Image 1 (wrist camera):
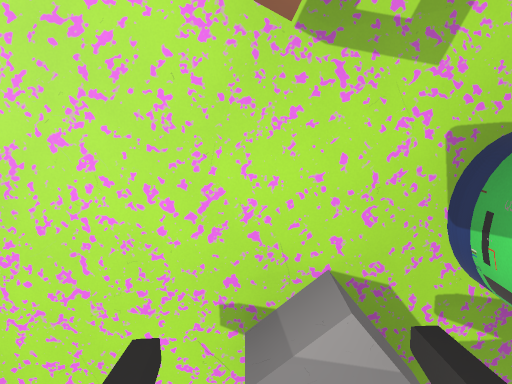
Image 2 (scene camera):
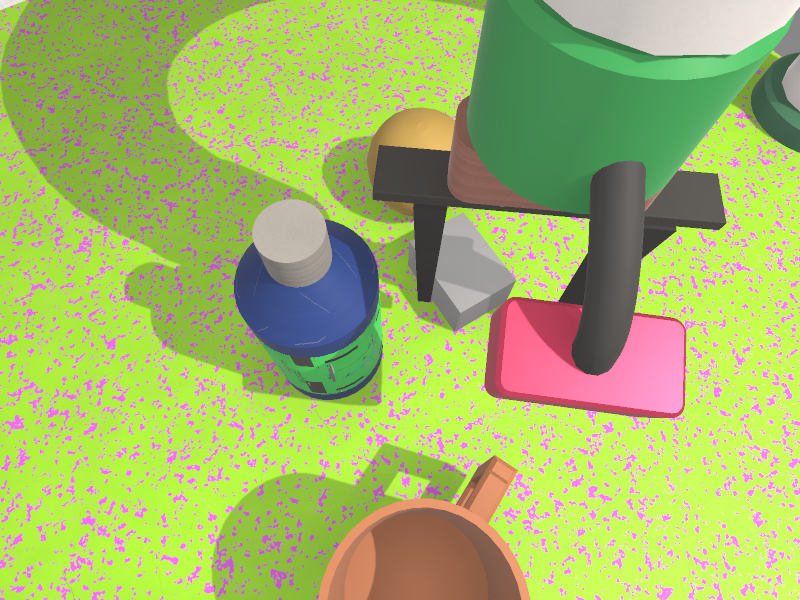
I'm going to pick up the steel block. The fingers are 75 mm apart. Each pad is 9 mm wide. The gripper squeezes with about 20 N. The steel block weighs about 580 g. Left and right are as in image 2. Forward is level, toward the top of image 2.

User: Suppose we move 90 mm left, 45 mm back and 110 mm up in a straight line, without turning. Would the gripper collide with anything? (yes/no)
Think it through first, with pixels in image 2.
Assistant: Path of the gripper's tip: (494, 302) to (308, 297)
Height above the table: 32 mm to 142 mm
After 31 mm, a finger hits the bottle at (377, 268).
Answer: yes
